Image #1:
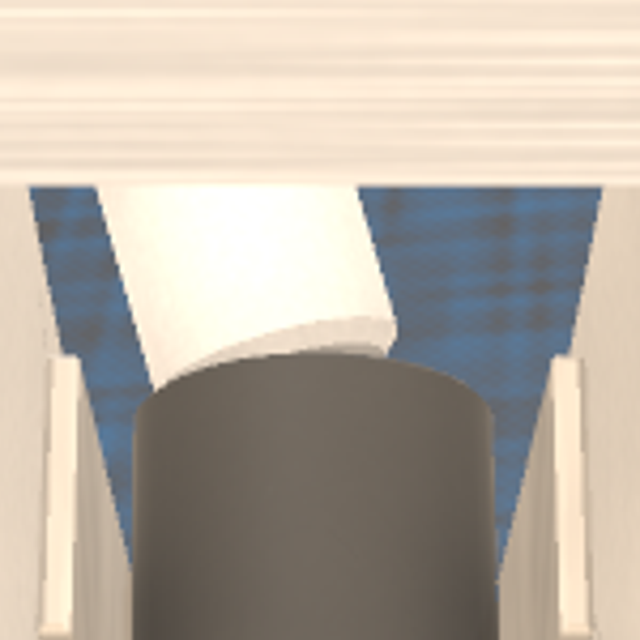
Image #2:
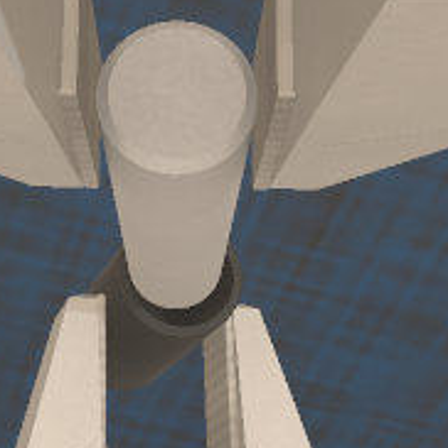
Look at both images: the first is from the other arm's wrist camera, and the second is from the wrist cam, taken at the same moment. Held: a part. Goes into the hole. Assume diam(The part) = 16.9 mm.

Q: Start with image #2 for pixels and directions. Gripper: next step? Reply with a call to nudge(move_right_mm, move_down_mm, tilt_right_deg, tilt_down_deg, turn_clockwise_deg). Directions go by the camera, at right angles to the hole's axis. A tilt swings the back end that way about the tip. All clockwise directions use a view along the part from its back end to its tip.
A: nudge(2.0, 0.8, 15, -7, 0)
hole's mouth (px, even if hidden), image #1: (313,420)
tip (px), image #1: (282,383)
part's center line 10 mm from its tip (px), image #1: (242,244)
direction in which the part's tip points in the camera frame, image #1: [0.28, 0.96, -0.07]
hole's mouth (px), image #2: (181,273)
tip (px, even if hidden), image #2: (175,263)
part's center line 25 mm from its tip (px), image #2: (175,236)
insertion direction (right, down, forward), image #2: [-0.24, 0.35, 0.90]
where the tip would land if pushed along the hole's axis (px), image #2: (170,268)
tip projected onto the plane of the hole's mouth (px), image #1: (282,425)
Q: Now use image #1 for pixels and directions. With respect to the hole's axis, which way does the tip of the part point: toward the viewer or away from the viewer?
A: away
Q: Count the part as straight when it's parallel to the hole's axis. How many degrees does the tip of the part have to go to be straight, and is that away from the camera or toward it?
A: 7°, toward the camera
